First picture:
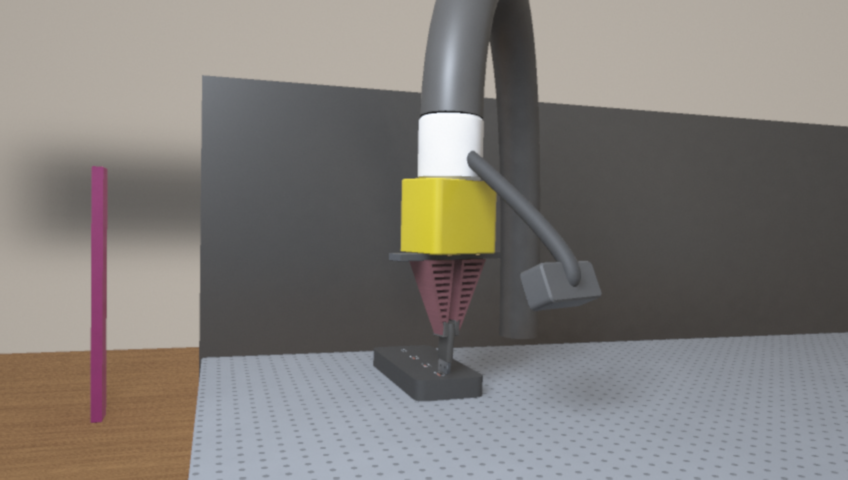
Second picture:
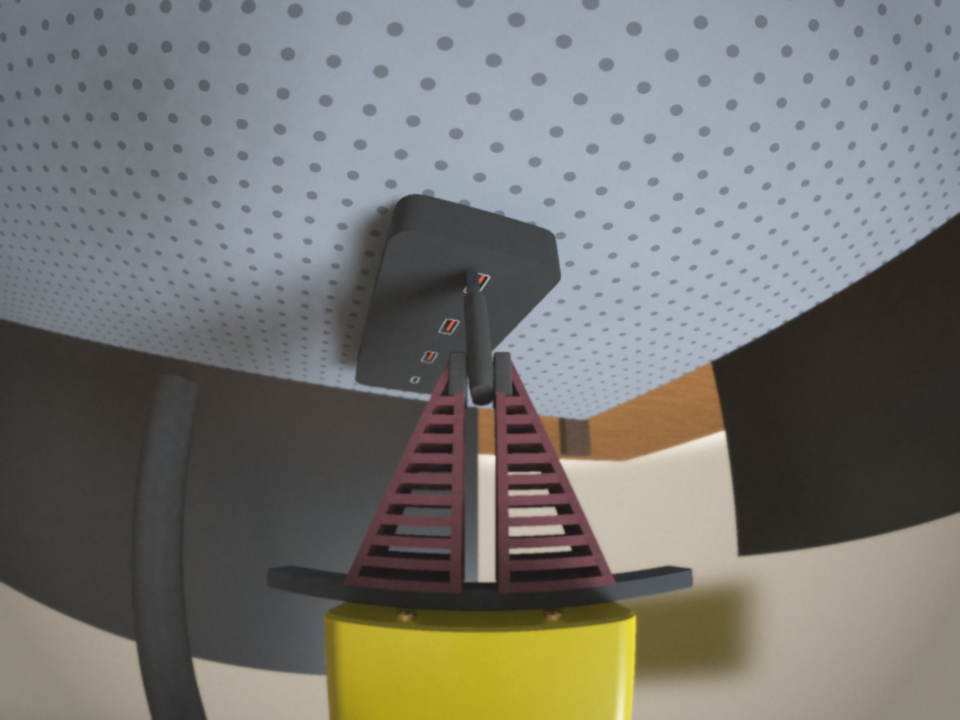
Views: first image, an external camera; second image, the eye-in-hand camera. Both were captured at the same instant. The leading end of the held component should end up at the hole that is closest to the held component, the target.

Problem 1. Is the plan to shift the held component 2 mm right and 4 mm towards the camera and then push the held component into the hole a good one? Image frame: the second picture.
Not yet. That move goes the wrong way. Tilt the held component's rear end 4° left and 9° away from the camera, pivoting on its tip. Roll it 21° clockwise, as seen from its rear end. Move the held component 2 mm right and 4 mm away from the camera. Then push it straight in.
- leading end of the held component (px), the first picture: [444, 371]
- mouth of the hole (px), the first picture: [439, 373]
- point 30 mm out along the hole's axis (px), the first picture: [440, 340]
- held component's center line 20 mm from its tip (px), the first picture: [445, 350]
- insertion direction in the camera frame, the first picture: [-0.02, 1.00, 0.03]
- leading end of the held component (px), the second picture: [472, 282]
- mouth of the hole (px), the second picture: [476, 284]
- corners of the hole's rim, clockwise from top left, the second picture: [475, 273], [489, 276], [476, 294], [464, 291]
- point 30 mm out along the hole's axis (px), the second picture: [476, 355]
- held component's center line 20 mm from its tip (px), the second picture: [476, 324]
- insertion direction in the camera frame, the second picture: [0.00, -0.91, 0.41]
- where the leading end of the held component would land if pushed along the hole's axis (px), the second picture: [472, 277]
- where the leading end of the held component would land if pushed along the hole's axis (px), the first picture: [443, 374]

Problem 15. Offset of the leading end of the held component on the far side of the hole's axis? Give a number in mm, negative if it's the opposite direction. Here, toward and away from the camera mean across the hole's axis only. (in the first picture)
-2
